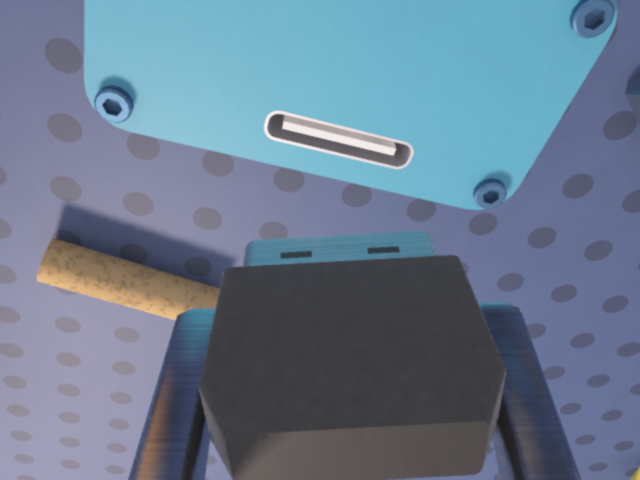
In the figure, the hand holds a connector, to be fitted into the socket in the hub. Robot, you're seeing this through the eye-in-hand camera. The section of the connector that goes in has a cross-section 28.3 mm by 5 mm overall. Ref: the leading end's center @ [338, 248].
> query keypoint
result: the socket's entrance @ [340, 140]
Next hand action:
Tilt the connector's rear end 8 deg further from the camera, pivoting on its leading end. Roll it 18 deg clockwise, as seen from its rear end. Shift the connector 0.0012 m to the right. Then guide it straight in.
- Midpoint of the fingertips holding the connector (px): [346, 313]
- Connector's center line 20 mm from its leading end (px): [346, 337]
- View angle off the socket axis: 30 deg
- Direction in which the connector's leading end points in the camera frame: [-0.03, -0.54, 0.84]
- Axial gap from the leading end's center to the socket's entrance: 0.0311 m
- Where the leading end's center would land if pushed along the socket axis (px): [333, 143]
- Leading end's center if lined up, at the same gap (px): [346, 245]
